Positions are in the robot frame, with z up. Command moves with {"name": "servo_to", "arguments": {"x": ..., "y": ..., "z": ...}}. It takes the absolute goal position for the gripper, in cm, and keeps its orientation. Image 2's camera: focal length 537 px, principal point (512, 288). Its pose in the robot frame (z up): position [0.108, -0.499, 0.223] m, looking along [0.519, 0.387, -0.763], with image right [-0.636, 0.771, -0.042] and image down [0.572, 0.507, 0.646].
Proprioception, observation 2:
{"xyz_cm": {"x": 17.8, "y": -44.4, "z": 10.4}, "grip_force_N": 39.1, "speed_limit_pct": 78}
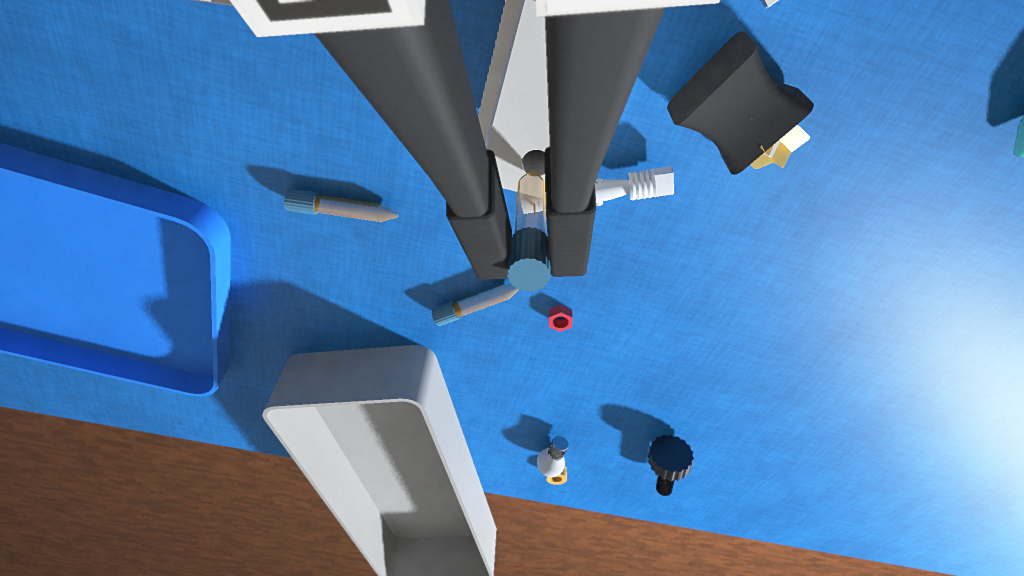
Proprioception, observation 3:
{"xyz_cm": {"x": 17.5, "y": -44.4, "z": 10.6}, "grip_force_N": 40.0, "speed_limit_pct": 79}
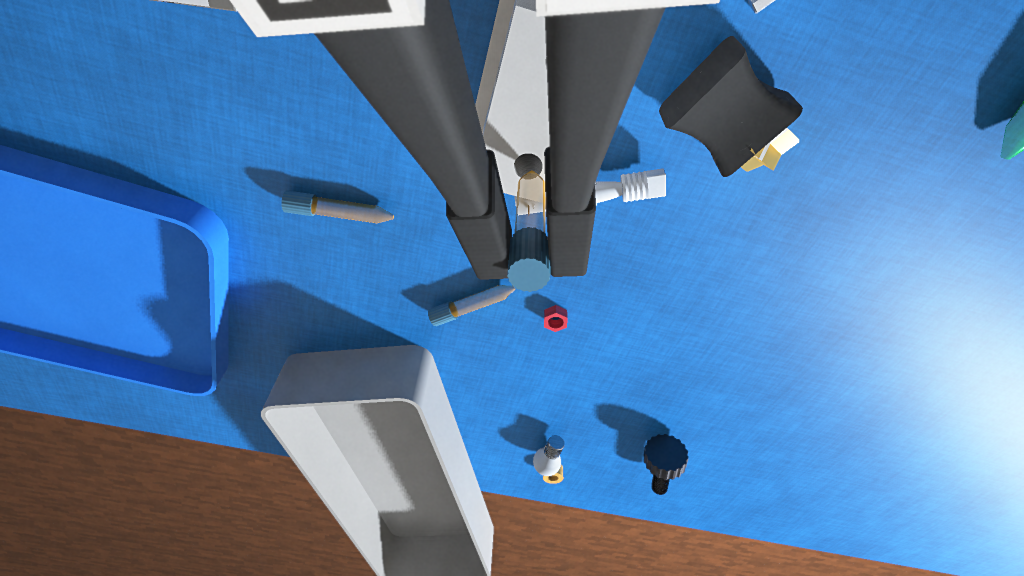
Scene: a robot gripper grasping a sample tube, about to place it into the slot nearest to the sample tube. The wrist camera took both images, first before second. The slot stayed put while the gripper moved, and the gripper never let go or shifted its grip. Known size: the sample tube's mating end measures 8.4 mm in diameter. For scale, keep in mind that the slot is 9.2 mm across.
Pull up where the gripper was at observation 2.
{"x": 17.8, "y": -44.4, "z": 10.4}

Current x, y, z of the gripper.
{"x": 17.5, "y": -44.4, "z": 10.6}

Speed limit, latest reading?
79%

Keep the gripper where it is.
{"name": "servo_to", "arguments": {"x": 17.5, "y": -44.4, "z": 10.6}}
